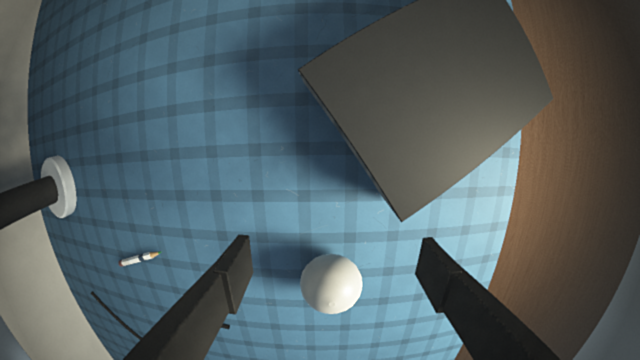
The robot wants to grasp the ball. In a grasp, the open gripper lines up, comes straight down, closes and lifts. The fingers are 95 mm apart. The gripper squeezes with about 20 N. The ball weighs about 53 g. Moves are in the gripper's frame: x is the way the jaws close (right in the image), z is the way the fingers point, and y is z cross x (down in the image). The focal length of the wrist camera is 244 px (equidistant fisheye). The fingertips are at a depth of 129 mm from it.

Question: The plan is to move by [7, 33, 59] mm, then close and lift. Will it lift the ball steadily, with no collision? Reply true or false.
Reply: false

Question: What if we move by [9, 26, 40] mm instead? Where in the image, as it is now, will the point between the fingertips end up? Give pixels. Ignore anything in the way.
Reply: [344, 259]

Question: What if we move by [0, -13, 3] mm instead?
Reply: [337, 235]
